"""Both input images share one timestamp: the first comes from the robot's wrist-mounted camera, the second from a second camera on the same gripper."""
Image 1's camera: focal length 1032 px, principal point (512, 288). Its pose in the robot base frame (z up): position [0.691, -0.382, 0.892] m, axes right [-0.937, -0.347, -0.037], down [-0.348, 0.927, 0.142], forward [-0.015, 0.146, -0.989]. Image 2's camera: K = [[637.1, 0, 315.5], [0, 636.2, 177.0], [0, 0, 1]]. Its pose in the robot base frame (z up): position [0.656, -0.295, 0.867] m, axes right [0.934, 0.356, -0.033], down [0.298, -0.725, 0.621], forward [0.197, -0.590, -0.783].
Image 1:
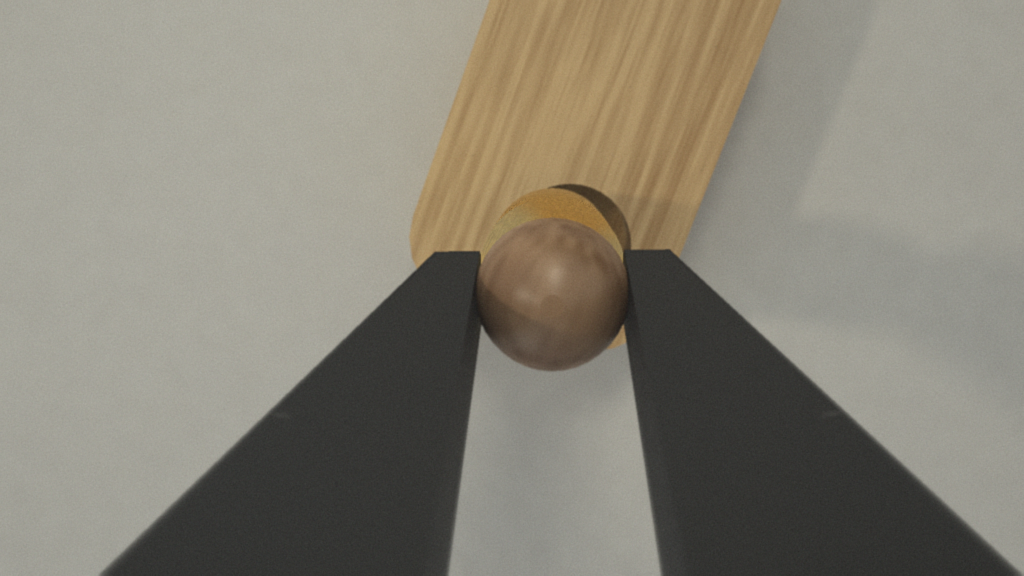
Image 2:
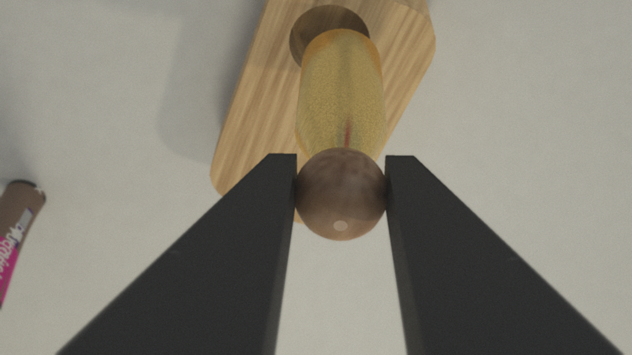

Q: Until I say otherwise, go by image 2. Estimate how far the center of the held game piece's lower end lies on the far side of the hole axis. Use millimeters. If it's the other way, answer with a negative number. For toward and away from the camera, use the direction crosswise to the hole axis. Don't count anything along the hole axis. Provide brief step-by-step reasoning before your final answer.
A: Leading end at (341, 64), hole at (329, 43)
Gap along the axis ≈ 10.2 mm
Pushed straight in, it lands at (341, 45)
Its miss has a component of 2.0 px further from the camera
Scale that way ≈ 3.51 px/mm
Offset = 2.0 / 3.51 = 0.6 mm
Answer: 0.6

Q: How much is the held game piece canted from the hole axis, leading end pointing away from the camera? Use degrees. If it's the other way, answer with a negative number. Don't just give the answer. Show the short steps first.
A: Leading end at (341, 64)
50 mm back along its center line: (340, 193)
If it were straight, that would be at (340, 193)
The difference has a component of 0.0 px nearer to the camera
At about 4.12 px/mm, that's 0.0 / 4.12 = 0.0 mm
Its rear end leans asin(0.0 / 50) = 0° that way
Answer: 0

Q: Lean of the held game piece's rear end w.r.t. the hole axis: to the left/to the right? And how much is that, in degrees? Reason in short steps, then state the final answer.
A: Leading end at (341, 64)
50 mm back along its center line: (340, 193)
If it were straight, that would be at (340, 193)
The difference has a component of 0.0 px to the left
At about 5.38 px/mm, that's 0.0 / 5.38 = 0.0 mm
Its rear end leans asin(0.0 / 50) = 0° that way
Answer: 0°

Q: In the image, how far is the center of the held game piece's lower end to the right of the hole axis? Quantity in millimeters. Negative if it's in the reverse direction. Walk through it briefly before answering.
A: Leading end at (341, 64), hole at (329, 43)
Gap along the axis ≈ 10.2 mm
Pushed straight in, it lands at (341, 45)
Its miss has a component of 11.7 px to the right
Scale that way ≈ 3.85 px/mm
Offset = 11.7 / 3.85 = 3.0 mm
Answer: 3.0
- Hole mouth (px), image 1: (569, 245)
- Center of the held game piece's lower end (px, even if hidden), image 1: (551, 248)
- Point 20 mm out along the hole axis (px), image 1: (571, 258)
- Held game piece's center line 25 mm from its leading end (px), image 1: (551, 267)
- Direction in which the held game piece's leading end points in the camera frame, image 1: [0.04, -0.14, 0.99]
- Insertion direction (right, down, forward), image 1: [0.04, -0.14, 0.99]
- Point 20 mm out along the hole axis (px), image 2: (328, 82)
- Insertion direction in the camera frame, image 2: [0.03, -0.62, 0.78]
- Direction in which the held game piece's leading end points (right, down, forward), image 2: [0.03, -0.62, 0.78]
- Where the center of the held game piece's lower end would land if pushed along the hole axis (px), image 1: (551, 242)
